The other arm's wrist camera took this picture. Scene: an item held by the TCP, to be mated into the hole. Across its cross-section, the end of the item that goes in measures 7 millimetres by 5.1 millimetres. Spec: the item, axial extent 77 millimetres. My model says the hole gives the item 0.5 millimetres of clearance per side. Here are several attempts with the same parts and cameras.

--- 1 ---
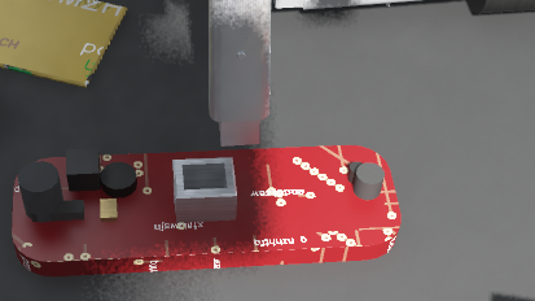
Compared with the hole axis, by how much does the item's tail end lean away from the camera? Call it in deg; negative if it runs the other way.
1.8
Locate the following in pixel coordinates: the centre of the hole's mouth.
(204, 176)

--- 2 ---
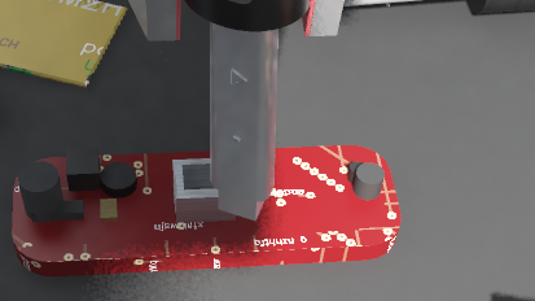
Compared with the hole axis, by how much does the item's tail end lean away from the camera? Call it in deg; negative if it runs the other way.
-3.5
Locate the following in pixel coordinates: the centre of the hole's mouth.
(204, 176)

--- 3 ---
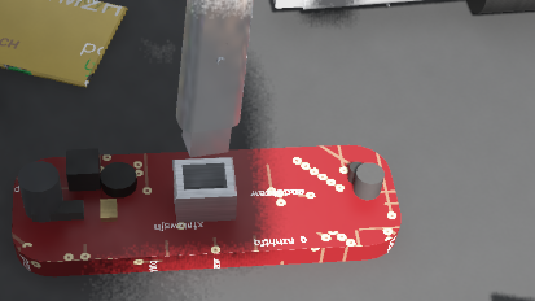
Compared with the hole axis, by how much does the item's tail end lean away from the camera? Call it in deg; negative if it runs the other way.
2.3
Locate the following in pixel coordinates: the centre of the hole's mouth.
(204, 176)

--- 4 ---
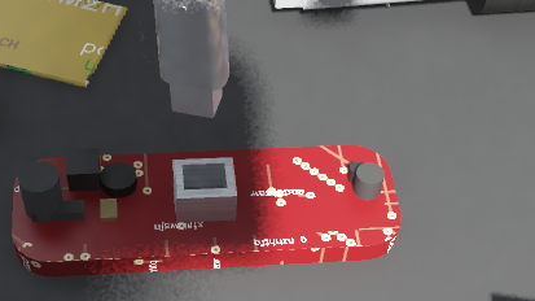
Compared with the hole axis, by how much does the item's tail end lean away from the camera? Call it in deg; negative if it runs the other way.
1.3
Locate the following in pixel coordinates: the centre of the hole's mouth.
(204, 176)

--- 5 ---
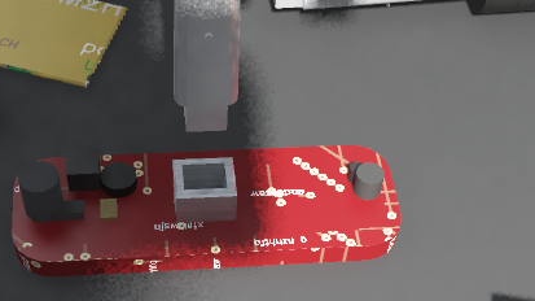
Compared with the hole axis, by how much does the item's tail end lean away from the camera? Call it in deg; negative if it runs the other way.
0.0
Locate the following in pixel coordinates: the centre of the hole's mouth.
(204, 176)

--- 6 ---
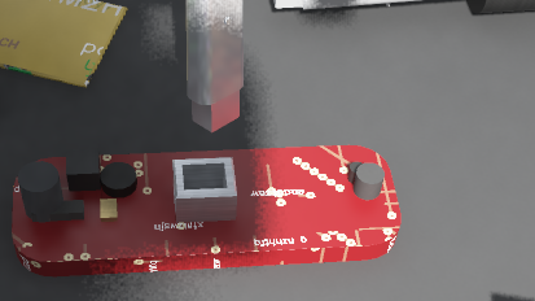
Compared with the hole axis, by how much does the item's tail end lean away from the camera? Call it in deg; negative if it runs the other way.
10.2
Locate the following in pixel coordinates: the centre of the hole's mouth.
(204, 176)

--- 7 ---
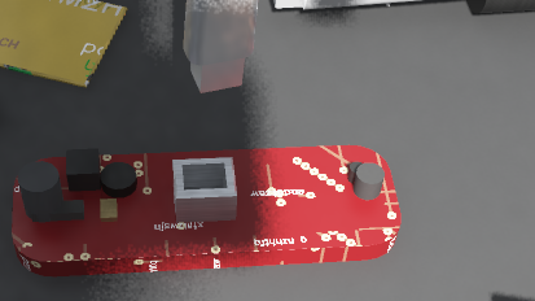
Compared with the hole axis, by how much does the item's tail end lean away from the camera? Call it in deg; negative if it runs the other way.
-1.5
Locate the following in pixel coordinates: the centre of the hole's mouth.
(204, 176)

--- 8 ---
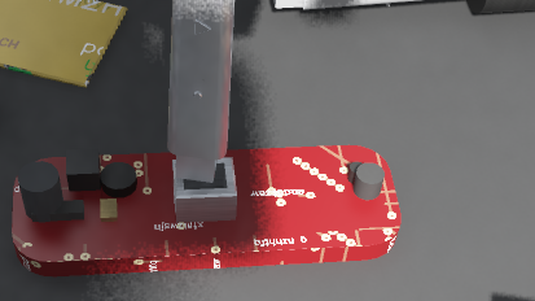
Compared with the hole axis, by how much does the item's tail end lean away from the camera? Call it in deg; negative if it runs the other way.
2.4
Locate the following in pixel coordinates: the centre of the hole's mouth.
(204, 176)
